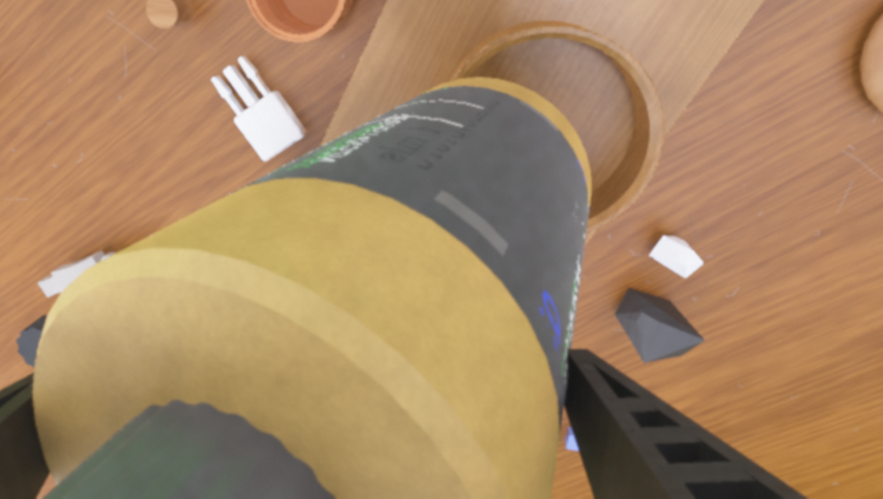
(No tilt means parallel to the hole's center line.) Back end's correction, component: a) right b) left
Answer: a

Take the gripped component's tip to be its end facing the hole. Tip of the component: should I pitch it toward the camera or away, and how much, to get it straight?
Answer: Toward, 3°

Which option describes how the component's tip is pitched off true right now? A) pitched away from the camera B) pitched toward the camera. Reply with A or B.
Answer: A

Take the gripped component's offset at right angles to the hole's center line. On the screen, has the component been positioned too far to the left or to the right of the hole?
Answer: It has been positioned too far to the left.
